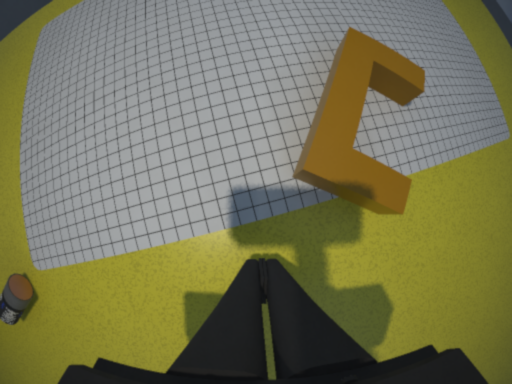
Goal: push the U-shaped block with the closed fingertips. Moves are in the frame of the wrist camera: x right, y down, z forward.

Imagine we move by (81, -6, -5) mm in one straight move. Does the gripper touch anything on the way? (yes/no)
no

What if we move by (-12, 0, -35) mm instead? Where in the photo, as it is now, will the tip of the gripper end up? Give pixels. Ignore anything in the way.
(231, 302)
